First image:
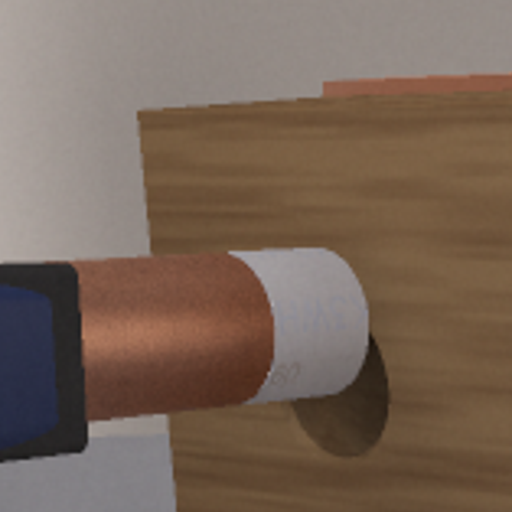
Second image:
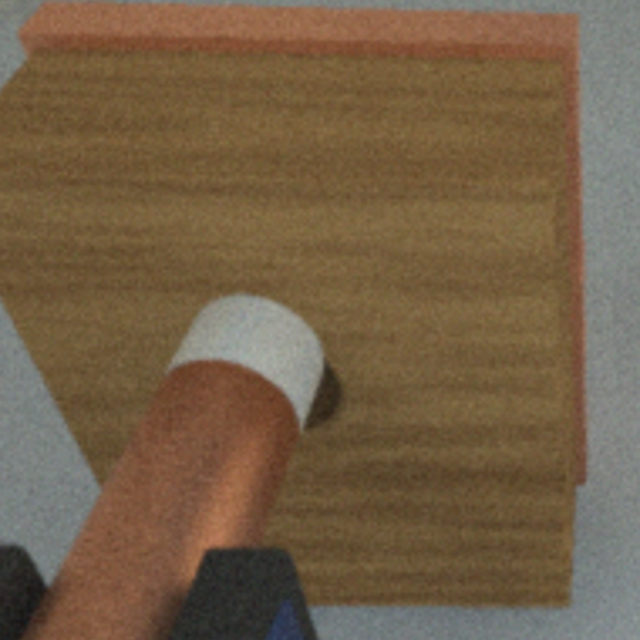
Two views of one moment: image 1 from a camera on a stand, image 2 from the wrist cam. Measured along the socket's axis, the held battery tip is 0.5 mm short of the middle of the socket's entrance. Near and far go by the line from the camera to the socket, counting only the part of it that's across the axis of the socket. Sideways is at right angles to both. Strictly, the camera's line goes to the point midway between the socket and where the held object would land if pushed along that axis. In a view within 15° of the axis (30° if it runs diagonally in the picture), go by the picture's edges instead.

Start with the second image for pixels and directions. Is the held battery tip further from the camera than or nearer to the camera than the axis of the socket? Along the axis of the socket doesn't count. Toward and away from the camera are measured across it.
Nearer

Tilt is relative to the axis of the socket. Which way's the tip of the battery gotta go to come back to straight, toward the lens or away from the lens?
Toward

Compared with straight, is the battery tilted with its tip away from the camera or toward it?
It's tilted with its tip away from the camera.

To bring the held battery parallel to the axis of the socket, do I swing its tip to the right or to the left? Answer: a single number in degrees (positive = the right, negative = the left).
-2.0

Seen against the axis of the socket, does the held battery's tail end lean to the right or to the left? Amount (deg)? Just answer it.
Left, 2.0 degrees
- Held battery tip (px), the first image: (322, 321)
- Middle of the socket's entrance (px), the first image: (331, 384)
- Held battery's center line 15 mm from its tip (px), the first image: (200, 331)
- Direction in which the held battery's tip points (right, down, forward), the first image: [0.66, -0.16, 0.73]
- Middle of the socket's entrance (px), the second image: (273, 388)
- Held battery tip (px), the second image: (259, 348)
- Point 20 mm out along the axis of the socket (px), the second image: (230, 513)
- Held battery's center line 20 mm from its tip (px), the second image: (207, 465)
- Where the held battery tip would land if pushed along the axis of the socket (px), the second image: (260, 345)
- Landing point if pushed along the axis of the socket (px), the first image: (326, 320)
